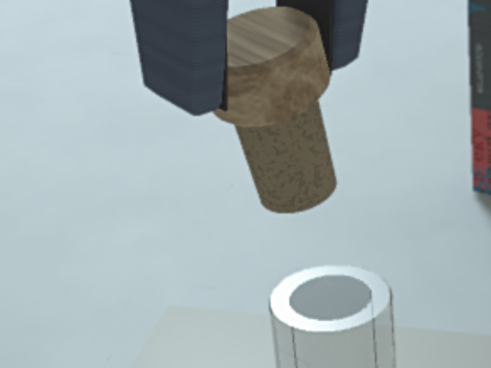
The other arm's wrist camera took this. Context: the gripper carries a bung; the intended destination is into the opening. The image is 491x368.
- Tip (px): [298, 190]
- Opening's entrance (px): [330, 297]
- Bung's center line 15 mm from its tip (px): [274, 107]
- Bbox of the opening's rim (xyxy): [288, 274, 372, 320]
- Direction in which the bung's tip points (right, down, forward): [0.25, 0.73, 0.63]
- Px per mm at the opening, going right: 6.2
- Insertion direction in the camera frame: [0.11, 0.79, 0.60]
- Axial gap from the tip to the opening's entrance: 21 mm
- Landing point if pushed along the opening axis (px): [309, 305]
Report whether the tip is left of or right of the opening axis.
Left
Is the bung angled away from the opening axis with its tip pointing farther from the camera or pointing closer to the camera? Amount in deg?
3.2° farther
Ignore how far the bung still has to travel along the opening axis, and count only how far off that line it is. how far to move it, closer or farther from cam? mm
farther, 2 mm
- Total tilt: 9.2°
